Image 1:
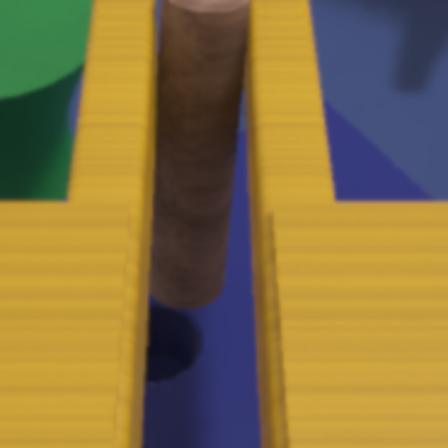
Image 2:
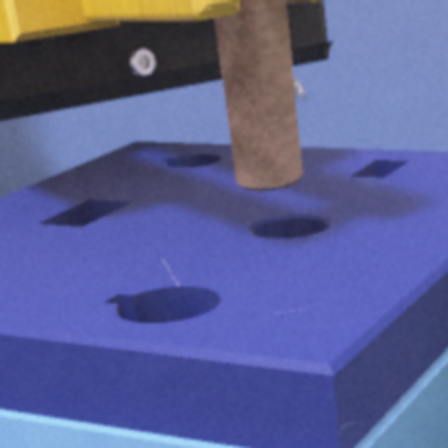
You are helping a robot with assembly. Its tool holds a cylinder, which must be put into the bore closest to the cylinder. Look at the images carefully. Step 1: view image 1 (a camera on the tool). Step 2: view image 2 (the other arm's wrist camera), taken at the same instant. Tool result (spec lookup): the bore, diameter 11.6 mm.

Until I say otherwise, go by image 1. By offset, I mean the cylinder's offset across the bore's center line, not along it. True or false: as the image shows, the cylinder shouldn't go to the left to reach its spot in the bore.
False
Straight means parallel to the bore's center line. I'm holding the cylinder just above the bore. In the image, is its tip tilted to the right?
No
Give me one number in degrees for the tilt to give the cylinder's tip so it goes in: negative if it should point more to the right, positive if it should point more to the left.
-4°
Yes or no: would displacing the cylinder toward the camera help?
Yes
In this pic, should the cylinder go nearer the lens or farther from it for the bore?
Nearer
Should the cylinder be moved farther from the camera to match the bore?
No
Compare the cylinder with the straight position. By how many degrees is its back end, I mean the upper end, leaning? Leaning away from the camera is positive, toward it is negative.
+3°
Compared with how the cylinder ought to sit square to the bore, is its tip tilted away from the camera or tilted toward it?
Toward it
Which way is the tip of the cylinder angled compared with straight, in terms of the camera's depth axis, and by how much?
Toward the camera, 3°
